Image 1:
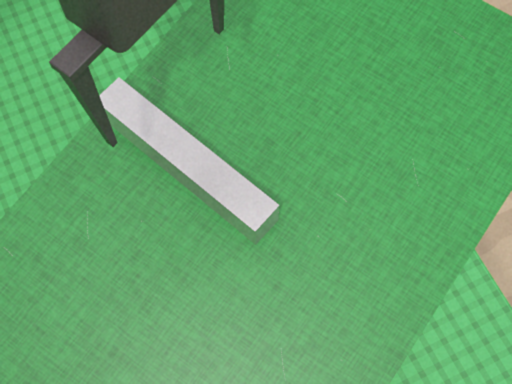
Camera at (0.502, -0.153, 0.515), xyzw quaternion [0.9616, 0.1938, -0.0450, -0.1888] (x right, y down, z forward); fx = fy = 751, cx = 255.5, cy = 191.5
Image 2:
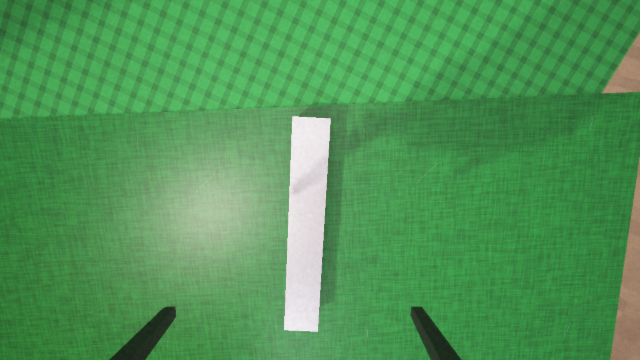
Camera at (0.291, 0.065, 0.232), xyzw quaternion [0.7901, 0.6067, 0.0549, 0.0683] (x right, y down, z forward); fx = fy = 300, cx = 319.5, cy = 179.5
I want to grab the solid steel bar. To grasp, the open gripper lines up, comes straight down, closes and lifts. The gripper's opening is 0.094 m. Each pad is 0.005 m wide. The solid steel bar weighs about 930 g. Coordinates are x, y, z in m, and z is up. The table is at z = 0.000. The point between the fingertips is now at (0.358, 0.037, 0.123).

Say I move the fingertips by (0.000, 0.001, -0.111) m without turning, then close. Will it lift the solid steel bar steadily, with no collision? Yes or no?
Yes

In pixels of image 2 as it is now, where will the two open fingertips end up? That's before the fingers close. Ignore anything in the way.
(245, 222) and (368, 222)

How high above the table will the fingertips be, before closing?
0.012 m
